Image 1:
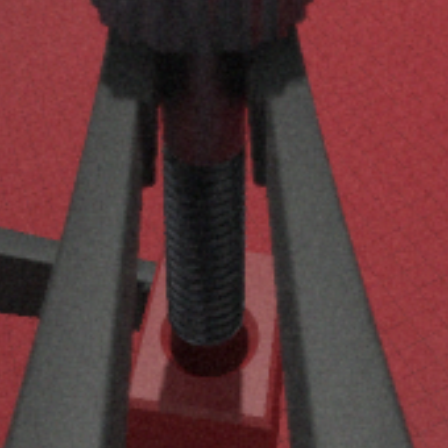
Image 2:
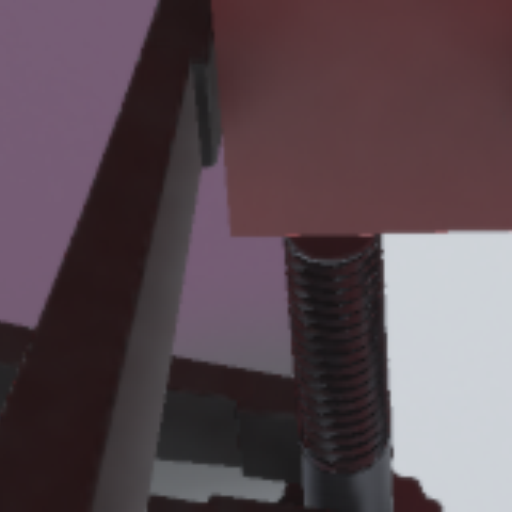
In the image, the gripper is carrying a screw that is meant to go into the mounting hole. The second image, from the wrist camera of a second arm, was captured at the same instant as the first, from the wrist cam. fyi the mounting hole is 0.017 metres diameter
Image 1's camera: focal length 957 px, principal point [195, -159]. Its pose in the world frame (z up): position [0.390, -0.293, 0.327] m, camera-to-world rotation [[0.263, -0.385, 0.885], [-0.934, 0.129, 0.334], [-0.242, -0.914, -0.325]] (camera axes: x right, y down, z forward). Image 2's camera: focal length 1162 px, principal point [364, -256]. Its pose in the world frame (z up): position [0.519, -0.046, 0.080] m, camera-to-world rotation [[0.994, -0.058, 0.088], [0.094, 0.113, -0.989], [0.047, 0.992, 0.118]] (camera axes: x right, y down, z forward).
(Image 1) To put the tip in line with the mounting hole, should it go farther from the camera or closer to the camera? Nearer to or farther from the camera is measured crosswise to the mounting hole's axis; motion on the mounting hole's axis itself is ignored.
Farther

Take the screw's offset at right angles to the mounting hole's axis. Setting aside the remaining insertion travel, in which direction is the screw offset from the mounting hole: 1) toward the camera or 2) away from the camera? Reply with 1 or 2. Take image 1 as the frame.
1

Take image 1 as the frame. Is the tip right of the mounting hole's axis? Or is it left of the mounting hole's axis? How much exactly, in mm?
Left, 1 mm

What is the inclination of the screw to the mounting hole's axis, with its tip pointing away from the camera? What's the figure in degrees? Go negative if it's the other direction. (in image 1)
-1

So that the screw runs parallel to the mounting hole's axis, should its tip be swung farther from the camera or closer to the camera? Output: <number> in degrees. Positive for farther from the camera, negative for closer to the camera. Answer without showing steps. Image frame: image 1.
1
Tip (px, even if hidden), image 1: [206, 315]
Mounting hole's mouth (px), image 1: [209, 334]
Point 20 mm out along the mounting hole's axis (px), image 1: [209, 263]
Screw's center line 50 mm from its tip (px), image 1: [203, 113]
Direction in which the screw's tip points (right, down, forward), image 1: [0.01, 0.92, 0.38]
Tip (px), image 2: [331, 222]
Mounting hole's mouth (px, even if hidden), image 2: [356, 168]
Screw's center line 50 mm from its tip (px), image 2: [345, 453]
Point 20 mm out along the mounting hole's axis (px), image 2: [359, 268]
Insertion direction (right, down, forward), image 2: [-0.02, -0.93, -0.36]
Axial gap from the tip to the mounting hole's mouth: 10 mm
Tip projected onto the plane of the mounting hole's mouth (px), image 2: [329, 169]
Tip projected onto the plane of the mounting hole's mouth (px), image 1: [206, 351]
